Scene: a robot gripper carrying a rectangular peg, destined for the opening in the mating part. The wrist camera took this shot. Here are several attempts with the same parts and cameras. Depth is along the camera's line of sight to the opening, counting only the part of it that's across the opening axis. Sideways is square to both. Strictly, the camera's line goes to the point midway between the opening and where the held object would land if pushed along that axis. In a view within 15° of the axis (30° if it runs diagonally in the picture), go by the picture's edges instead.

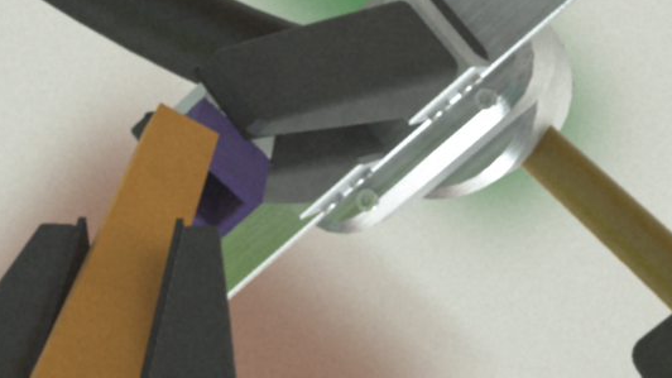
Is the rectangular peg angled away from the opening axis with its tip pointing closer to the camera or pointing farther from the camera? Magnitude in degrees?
0.0 degrees

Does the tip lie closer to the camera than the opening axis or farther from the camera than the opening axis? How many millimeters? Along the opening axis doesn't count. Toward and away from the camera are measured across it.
Closer, 7.3 mm

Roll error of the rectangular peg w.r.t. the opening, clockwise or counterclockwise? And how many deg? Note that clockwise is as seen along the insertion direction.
Counterclockwise, 15.3 degrees

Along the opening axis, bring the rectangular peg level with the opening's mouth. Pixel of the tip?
(182, 130)

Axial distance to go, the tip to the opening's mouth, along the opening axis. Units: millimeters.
0.2 mm

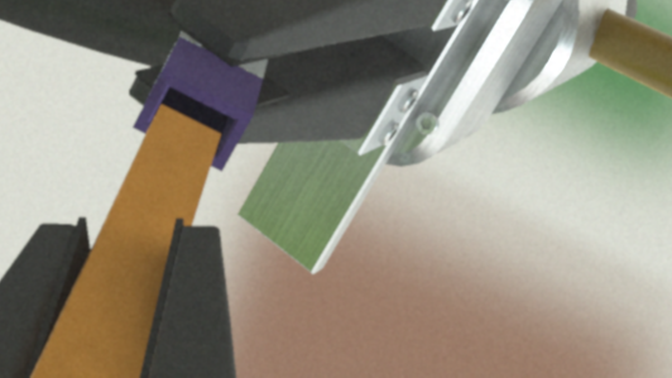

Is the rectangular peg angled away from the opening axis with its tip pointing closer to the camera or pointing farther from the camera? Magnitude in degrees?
0.0 degrees

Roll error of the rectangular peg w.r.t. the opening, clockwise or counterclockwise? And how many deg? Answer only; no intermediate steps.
0.0 degrees

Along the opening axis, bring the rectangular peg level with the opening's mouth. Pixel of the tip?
(188, 121)

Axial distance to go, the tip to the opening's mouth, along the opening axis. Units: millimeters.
3.5 mm
